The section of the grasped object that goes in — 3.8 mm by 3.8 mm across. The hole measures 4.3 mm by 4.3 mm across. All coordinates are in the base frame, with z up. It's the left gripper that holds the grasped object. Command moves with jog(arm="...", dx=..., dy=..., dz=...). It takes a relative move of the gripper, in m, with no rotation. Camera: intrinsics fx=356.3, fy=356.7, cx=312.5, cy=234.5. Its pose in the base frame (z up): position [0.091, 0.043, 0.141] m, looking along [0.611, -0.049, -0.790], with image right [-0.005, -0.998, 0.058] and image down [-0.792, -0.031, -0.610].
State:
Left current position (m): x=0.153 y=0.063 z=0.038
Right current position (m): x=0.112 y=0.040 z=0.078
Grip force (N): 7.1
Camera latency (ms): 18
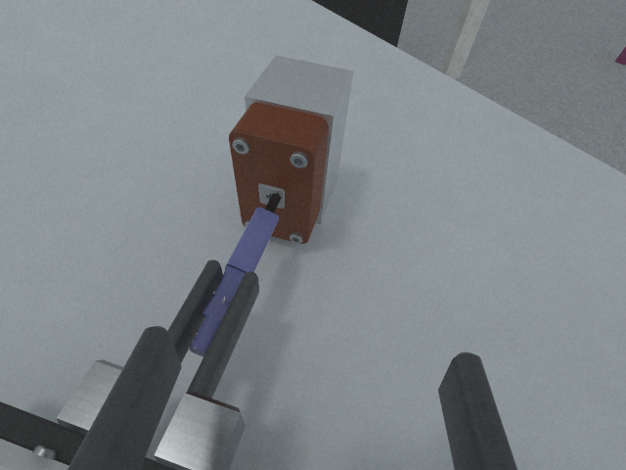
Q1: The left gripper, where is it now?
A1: x=0.153 y=0.063 z=0.038
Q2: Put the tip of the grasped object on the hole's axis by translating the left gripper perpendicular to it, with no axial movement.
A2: jog(arm="left", dx=0.001, dy=0.003, dz=-0.002)
